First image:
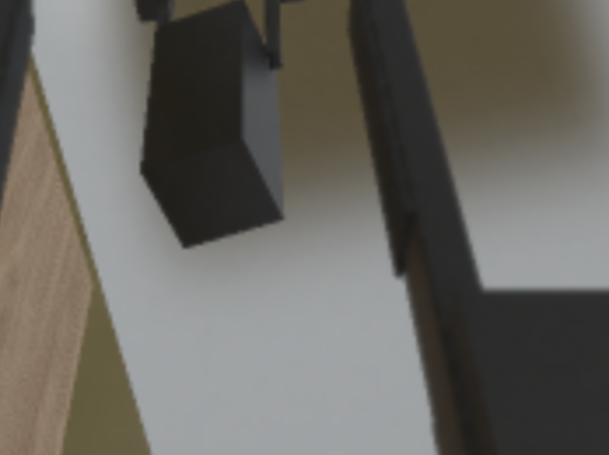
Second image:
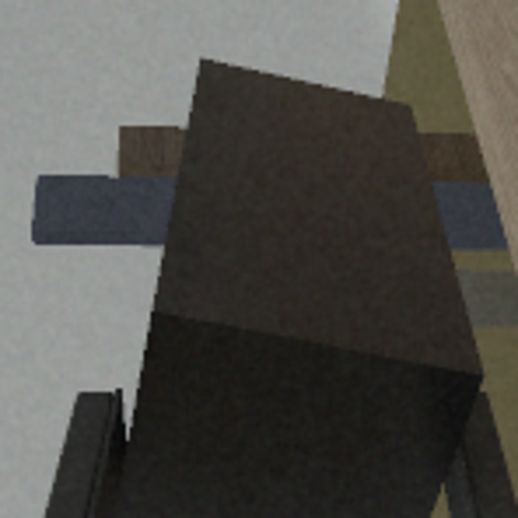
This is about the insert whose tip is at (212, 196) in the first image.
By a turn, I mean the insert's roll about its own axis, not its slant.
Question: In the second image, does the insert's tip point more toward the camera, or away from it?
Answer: Away
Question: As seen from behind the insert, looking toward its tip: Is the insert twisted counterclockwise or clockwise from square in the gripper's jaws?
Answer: Clockwise
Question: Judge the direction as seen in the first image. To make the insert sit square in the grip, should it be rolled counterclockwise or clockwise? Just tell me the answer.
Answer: Clockwise
